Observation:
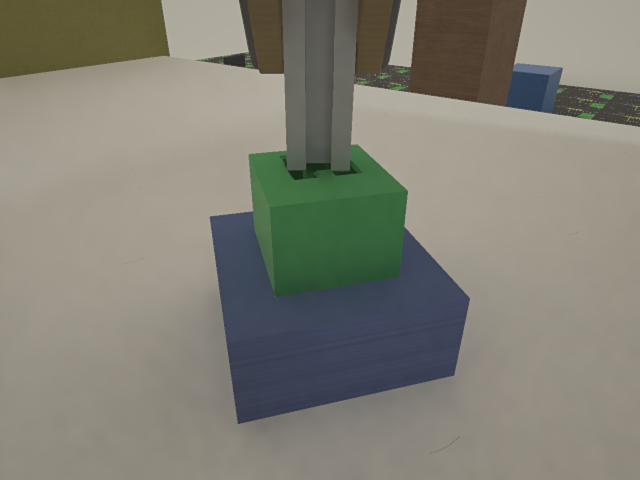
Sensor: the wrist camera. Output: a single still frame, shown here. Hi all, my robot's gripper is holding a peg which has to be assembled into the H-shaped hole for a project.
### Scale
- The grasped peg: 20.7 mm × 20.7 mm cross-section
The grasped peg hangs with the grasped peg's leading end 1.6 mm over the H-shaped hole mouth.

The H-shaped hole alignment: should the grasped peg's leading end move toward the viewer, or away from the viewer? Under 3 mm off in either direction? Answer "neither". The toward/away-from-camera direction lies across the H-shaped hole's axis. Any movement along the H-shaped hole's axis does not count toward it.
neither
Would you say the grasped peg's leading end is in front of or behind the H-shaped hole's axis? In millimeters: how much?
In front, 0.5 mm
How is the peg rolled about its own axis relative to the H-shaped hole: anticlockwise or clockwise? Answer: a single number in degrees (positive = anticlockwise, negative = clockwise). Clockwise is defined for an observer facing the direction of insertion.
-15
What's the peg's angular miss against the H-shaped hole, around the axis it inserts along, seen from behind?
15 degrees clockwise
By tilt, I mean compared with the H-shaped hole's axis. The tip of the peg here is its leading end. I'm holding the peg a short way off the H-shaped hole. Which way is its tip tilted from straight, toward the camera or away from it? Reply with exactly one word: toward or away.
away
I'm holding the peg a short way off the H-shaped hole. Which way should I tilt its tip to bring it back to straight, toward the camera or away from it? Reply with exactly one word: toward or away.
toward
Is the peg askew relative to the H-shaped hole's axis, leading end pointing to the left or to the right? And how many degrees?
Left, 1 deg
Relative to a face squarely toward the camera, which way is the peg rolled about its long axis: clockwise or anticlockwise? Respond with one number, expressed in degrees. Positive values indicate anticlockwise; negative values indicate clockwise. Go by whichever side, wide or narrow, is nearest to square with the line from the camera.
0
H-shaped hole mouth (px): (319, 163)
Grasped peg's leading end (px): (318, 160)
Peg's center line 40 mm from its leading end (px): (319, 36)
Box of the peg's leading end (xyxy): [289, 149, 347, 171]
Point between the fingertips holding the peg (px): (319, 52)
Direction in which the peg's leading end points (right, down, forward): [-0.01, 0.84, 0.54]
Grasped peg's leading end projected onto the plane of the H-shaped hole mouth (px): (318, 164)
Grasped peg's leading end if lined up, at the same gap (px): (319, 159)
